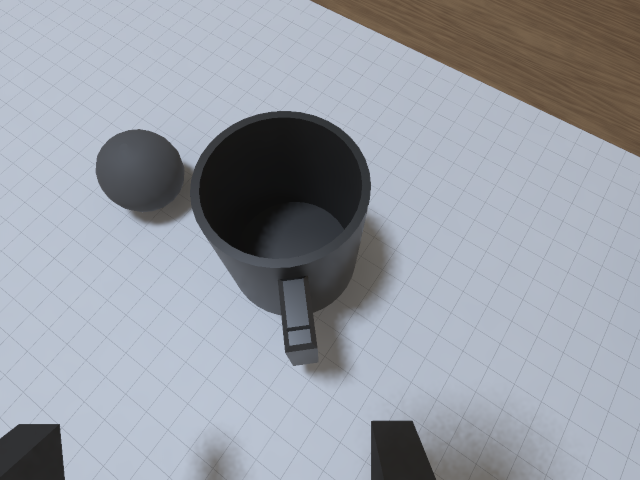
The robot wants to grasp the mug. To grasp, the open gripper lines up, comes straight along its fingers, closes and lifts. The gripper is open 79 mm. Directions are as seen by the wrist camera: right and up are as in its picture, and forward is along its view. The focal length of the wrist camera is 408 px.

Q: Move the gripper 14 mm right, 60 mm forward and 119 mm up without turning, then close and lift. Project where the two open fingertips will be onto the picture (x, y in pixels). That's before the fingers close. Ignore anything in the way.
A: (192, 82) and (387, 80)

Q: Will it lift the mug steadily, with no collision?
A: No
